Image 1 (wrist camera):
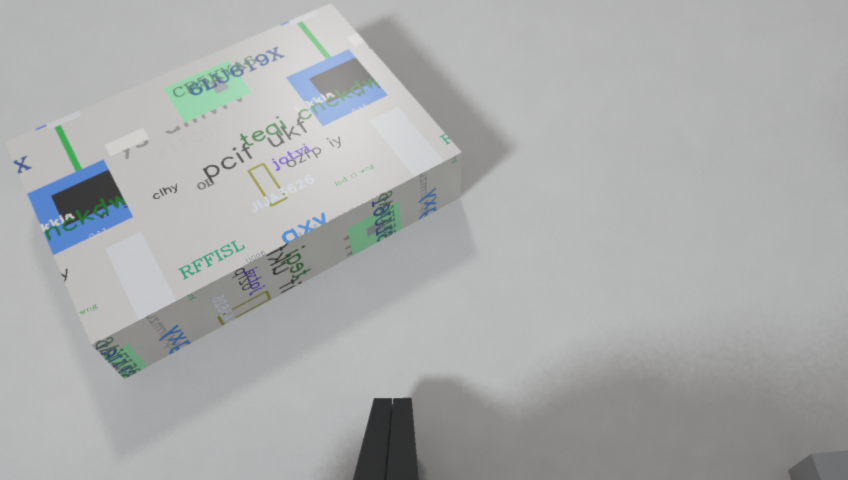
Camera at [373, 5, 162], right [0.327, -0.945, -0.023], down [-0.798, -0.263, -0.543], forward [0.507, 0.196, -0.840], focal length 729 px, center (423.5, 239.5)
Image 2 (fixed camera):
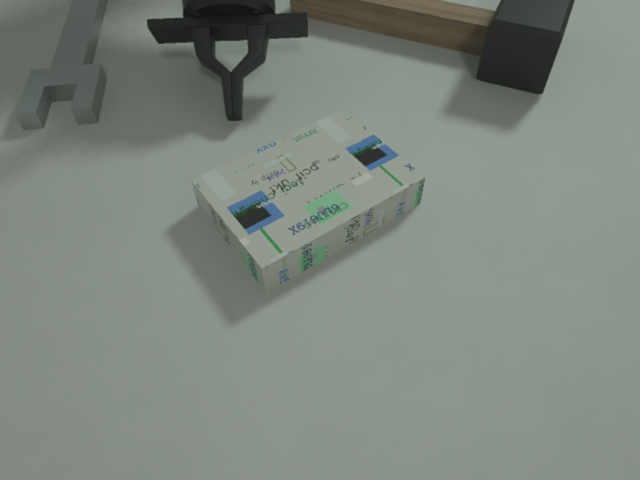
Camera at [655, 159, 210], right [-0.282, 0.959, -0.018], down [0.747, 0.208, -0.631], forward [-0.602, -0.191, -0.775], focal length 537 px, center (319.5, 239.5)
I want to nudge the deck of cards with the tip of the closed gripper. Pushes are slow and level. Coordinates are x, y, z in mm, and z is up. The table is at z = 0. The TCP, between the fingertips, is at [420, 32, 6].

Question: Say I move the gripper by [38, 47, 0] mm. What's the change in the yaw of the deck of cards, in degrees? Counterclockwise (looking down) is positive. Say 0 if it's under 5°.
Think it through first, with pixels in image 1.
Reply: The push goes from [393, 422] to [273, 229].
In image 1, it goes mostly up.
The center of mass is at [239, 170]. Projected to the push's height, it's at [241, 177].
The push's line passes through the center of mass.
Pushing up, through the center of mass, slides it with almost no turn.
Answer: 0
